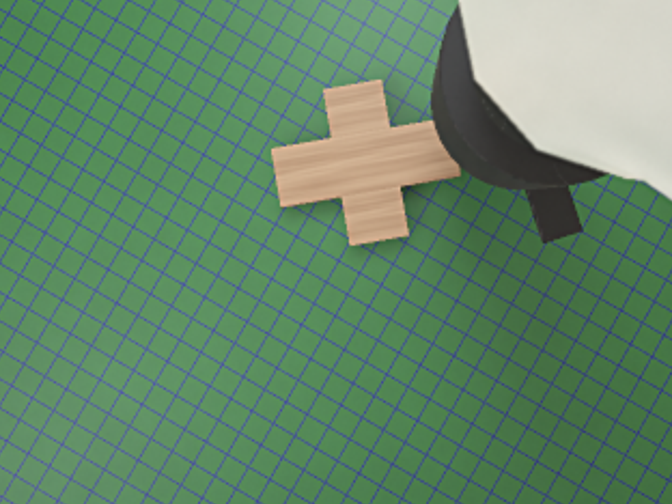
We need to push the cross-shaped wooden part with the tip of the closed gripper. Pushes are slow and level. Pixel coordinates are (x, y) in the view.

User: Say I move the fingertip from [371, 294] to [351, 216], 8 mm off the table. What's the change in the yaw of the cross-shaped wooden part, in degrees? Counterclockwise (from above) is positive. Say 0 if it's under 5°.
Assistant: -9
